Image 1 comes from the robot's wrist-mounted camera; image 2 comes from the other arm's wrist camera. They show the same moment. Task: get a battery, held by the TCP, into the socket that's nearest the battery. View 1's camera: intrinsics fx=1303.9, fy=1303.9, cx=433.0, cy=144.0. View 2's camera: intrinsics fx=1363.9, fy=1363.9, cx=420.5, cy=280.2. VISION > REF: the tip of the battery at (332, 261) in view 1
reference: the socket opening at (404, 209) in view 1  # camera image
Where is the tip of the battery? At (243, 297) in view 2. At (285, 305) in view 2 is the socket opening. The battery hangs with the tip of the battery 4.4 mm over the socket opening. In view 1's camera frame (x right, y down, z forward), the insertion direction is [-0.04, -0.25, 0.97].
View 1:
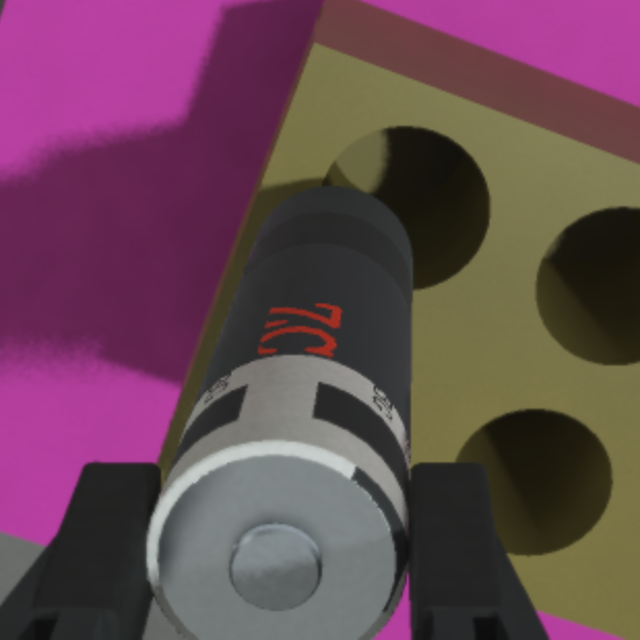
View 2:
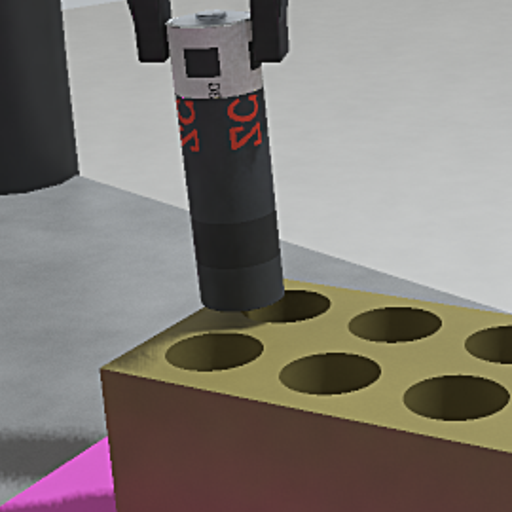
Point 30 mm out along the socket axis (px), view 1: (410, 289)
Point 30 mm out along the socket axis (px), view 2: (278, 193)
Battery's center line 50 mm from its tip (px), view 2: (220, 102)
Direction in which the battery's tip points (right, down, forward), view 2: [0.06, 0.93, 0.35]
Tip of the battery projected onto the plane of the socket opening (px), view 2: (244, 313)
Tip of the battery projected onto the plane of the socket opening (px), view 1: (333, 250)
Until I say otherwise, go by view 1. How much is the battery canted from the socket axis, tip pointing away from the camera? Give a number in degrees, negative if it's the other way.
-0.5
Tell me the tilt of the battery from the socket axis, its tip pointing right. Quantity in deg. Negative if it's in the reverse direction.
1.8
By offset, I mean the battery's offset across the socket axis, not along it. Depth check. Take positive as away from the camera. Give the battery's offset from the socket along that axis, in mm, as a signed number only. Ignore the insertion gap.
+6
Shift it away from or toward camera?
Toward
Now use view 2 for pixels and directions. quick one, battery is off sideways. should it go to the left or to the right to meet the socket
to the right
